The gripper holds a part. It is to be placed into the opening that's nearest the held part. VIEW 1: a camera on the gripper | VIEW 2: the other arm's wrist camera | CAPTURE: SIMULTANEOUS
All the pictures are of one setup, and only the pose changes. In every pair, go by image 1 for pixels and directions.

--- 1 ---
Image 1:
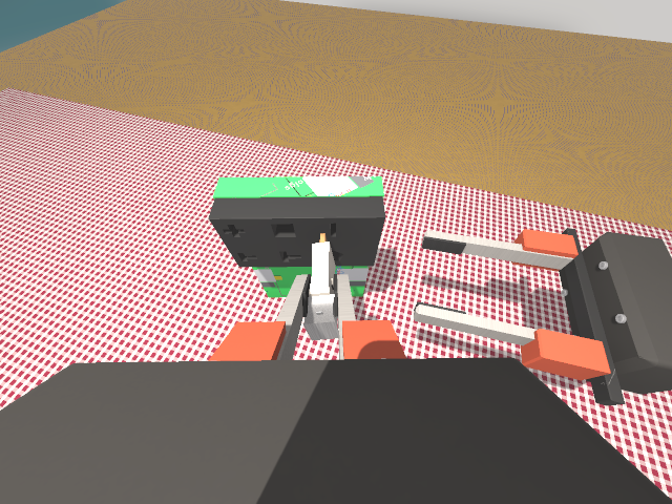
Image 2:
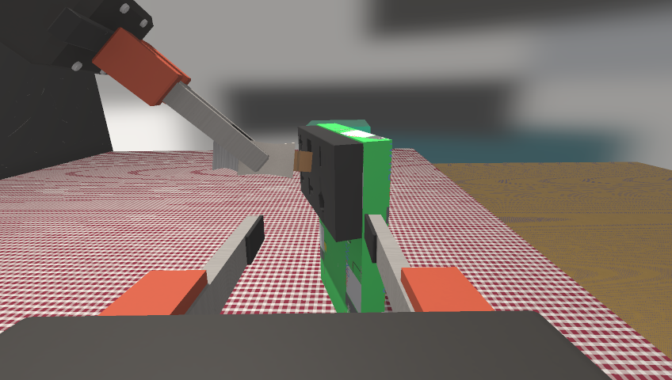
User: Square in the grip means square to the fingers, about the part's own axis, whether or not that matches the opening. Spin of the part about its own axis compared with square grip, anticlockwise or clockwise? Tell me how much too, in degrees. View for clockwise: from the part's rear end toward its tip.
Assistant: anticlockwise, 9°
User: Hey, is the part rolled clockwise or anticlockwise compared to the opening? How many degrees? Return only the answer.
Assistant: anticlockwise, 9°
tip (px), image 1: [324, 240]
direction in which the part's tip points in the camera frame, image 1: [-0.01, -0.74, 0.67]
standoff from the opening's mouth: 5 mm

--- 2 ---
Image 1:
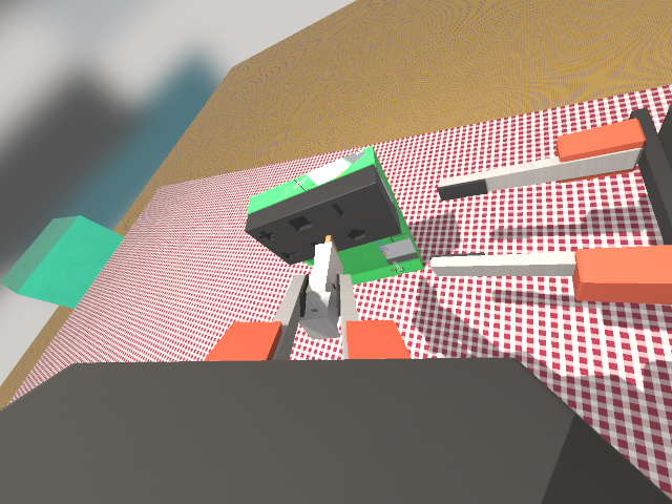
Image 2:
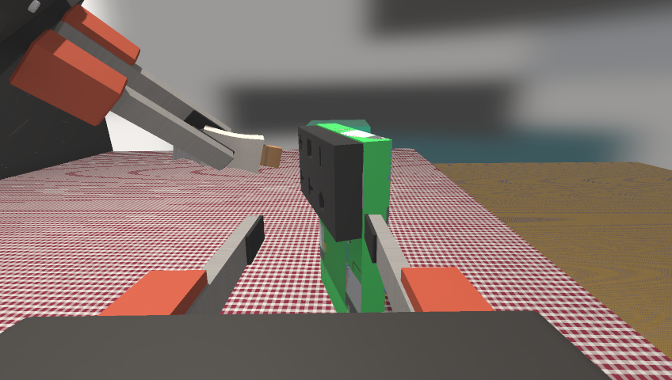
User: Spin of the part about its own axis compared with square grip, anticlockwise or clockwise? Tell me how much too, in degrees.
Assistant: anticlockwise, 18°
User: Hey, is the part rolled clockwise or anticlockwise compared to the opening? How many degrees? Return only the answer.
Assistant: clockwise, 8°
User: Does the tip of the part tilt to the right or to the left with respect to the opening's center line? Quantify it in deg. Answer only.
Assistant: right, 6°
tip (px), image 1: [332, 242]
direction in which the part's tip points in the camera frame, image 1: [0.09, -0.70, 0.71]
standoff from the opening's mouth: 27 mm
